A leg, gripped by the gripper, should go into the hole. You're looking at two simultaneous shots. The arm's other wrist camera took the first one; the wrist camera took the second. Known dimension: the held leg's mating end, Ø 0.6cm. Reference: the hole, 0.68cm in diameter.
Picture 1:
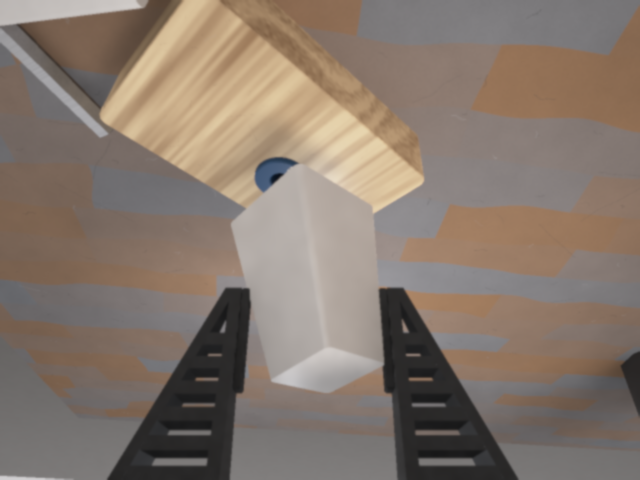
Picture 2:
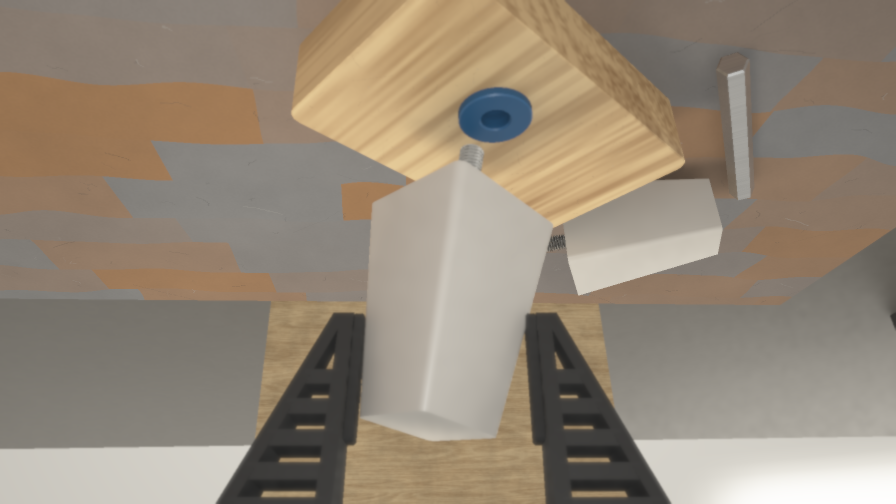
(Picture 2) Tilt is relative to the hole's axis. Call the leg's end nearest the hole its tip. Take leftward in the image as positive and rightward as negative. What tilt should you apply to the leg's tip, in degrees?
10.0°

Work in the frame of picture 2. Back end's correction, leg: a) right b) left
a

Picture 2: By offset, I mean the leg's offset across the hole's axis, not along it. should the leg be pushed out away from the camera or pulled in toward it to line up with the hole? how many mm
pulled in toward the camera, 6.9 mm

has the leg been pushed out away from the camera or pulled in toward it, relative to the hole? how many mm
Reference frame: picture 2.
pushed out away from the camera, 6.9 mm

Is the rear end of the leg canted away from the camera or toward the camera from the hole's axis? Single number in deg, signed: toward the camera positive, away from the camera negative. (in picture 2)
+1.2

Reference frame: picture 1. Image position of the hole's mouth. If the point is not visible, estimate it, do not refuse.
(280, 181)

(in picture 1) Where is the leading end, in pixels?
(295, 172)

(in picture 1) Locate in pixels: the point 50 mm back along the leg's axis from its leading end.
(317, 307)

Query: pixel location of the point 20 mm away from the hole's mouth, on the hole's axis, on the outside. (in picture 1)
(275, 227)

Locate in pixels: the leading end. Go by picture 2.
(472, 151)

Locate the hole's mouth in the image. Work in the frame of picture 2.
(495, 120)

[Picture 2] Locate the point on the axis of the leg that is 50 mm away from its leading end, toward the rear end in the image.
(441, 342)

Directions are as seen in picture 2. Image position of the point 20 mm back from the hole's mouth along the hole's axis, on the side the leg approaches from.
(501, 191)

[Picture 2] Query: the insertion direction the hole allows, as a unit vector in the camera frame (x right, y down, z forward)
[-0.03, -0.89, 0.46]

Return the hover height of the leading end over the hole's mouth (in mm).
3.2 mm

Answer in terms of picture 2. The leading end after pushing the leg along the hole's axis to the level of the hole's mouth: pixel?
(471, 140)

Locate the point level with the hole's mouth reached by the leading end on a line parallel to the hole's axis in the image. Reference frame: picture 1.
(296, 165)
